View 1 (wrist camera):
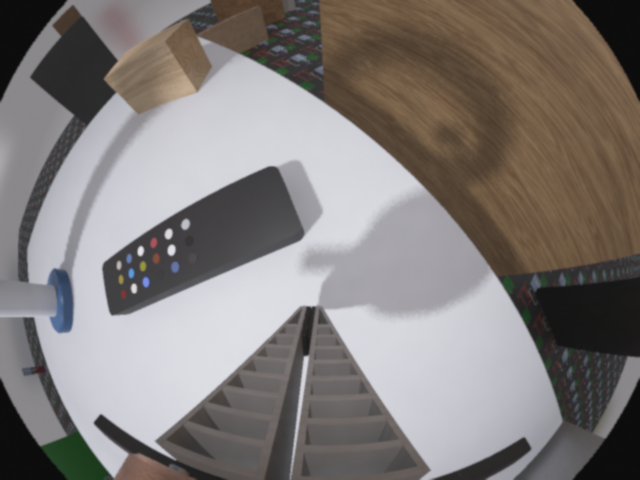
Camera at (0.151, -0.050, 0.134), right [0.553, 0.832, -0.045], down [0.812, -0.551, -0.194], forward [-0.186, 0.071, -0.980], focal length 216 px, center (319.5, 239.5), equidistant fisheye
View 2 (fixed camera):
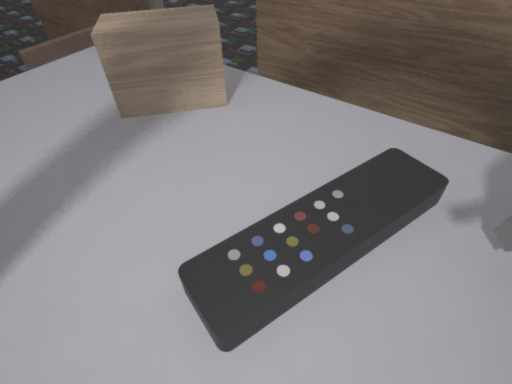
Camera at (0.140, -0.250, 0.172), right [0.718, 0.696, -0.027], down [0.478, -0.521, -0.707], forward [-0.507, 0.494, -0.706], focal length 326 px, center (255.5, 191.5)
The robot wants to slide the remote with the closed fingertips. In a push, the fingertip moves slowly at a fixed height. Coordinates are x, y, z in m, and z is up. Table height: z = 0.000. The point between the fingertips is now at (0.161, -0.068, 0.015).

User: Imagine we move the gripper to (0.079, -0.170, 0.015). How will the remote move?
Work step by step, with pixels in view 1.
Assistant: The push goes from (311, 316) to (141, 281).
In view 1, it goes mostly left.
The center of mass is at (176, 254). Projected to the push's height, it's at (171, 253).
The push's line passes below the center of mass.
Pushing left, below the center of mass, turns it clockwise.
Answer: It slides, and turns clockwise by about 10° (seen from above).
